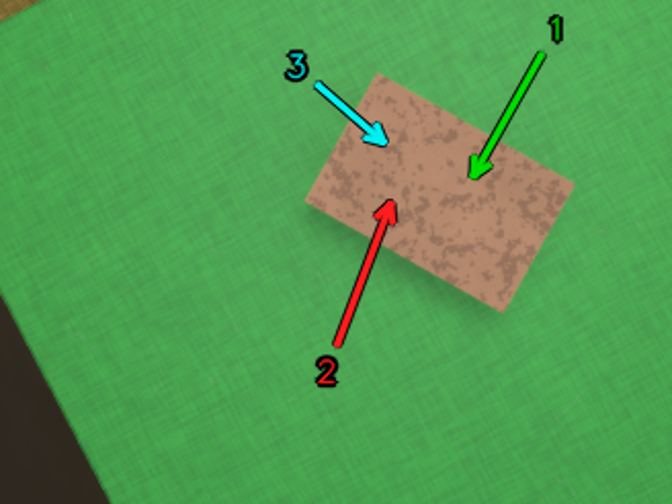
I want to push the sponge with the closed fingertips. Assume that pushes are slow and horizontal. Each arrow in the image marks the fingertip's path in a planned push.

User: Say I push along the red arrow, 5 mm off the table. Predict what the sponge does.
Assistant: It slides, and turns clockwise by about 20° (seen from above).
